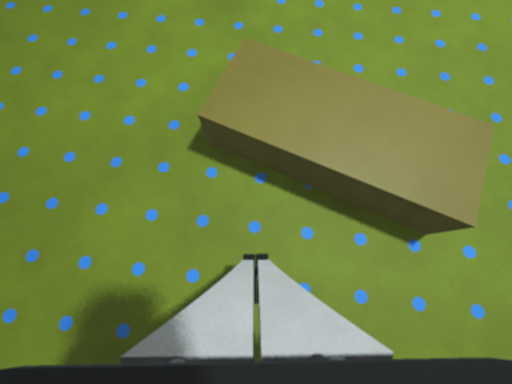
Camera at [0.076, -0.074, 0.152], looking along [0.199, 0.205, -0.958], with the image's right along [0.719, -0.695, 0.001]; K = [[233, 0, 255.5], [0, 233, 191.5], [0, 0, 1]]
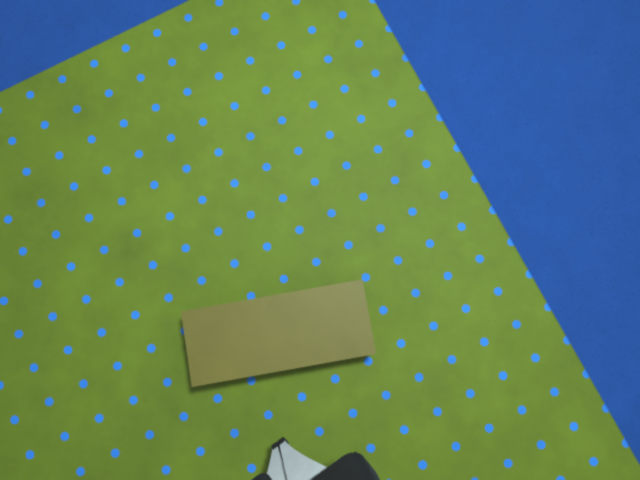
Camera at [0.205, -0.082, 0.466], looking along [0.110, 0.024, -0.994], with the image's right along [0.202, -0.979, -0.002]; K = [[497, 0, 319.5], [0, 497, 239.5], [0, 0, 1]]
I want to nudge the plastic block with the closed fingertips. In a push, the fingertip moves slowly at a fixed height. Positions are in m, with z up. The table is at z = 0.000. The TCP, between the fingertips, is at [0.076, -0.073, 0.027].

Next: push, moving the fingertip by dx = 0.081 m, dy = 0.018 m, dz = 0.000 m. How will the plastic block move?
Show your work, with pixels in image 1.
The push goes from [255, 260] to [331, 140].
In image 1, it goes mostly up.
The center of mass is at [334, 135]. Projected to the push's height, it's at [340, 127].
The push's line passes through the center of mass.
Pushing up, through the center of mass, slides it with almost no turn.
Answer: It slides along with almost no turn.

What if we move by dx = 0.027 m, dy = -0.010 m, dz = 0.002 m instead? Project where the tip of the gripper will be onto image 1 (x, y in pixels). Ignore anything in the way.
[306, 238]

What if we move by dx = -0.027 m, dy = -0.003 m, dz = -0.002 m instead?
[220, 306]

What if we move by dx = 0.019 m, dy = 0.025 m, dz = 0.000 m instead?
[248, 202]

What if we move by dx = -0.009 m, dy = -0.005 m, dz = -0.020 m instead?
[250, 279]

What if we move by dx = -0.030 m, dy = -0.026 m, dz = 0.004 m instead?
[247, 351]
